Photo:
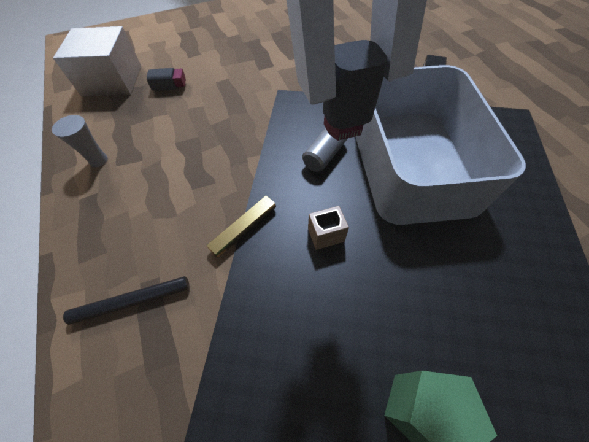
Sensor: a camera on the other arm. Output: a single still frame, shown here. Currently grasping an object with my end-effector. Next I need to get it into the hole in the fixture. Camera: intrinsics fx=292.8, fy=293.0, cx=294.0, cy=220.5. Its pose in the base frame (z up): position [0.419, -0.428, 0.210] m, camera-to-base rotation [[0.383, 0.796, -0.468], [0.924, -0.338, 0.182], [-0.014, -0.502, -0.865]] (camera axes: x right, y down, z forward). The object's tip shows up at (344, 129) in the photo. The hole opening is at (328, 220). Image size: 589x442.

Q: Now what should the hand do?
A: It's lined up and straight, so push it straight in.

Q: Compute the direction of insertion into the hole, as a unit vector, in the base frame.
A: [0.00, 0.00, -1.00]

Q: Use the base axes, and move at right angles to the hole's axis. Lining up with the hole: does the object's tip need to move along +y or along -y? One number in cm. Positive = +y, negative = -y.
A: 0.00

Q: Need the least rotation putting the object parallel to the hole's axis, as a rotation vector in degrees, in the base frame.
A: [0, 0, 0]

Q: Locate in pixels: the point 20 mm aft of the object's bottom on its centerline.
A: (351, 92)

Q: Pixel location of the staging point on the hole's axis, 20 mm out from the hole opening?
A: (331, 205)

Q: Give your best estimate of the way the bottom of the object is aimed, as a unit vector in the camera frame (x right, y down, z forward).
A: [0.01, 0.50, 0.87]

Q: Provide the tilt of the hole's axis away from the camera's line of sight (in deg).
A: 31

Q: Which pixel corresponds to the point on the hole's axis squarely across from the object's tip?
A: (344, 129)

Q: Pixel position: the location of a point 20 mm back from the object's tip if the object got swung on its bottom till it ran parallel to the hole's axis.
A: (350, 92)
